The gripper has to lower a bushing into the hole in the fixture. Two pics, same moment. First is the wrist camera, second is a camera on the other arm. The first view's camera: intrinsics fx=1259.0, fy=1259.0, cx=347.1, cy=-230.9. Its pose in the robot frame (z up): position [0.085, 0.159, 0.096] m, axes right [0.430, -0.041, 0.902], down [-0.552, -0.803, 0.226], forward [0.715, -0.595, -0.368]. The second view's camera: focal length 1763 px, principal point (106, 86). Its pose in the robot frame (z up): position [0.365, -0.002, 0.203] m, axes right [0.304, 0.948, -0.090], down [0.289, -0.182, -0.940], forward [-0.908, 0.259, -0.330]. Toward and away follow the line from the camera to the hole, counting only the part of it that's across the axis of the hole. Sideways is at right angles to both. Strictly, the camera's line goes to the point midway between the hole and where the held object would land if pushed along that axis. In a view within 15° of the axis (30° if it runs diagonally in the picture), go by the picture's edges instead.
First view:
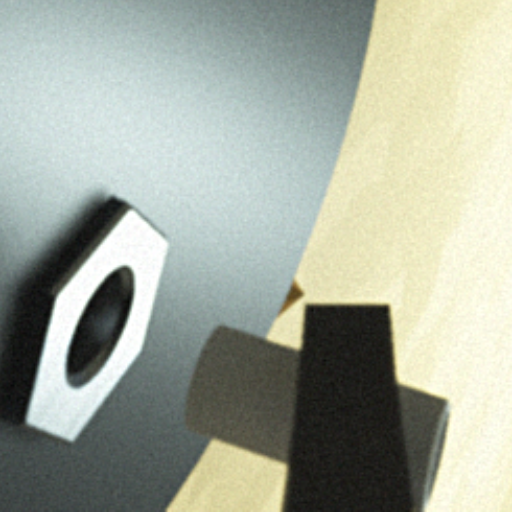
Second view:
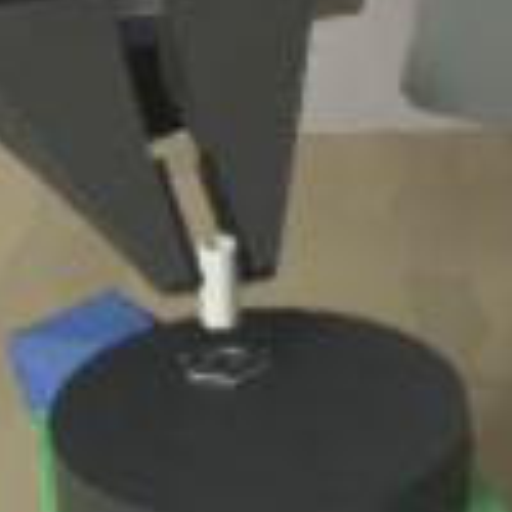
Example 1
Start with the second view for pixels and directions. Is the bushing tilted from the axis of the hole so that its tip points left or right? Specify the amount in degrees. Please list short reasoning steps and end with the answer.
Tip at (221, 318)
10 mm back along its center line: (218, 266)
If it were straight, that would be at (216, 263)
The difference has a component of 1.4 px right
At about 6.1 px/mm, that's 1.4 / 6.1 = 0.2 mm
Its rear end leans asin(0.2 / 10) = 1° that way, so its tip points left
So: 1 degree left

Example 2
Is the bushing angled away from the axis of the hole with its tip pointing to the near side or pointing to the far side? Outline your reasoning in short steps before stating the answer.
Tip at (221, 318)
10 mm back along its center line: (218, 266)
If it were straight, that would be at (216, 263)
The difference has a component of 2.8 px to the near side
At about 2.62 px/mm, that's 2.8 / 2.62 = 1.1 mm
Its rear end leans asin(1.1 / 10) = 6° that way, so its tip points to the far side
So: Far side

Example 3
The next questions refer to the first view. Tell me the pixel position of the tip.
(206, 376)

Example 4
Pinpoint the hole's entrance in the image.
(102, 325)

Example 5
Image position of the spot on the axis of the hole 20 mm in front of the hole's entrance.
(397, 464)

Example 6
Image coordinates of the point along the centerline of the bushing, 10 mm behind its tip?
(364, 430)

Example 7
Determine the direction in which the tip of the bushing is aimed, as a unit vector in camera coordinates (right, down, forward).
[-0.94, -0.18, 0.28]

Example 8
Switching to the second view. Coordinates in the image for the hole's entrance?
(225, 358)

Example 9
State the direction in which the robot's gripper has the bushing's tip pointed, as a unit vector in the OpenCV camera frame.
[0.07, 0.90, 0.43]

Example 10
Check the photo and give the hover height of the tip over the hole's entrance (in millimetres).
7.5

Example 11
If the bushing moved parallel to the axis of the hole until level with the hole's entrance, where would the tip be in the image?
(224, 358)

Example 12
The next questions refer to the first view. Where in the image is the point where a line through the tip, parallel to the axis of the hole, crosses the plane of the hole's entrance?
(102, 327)
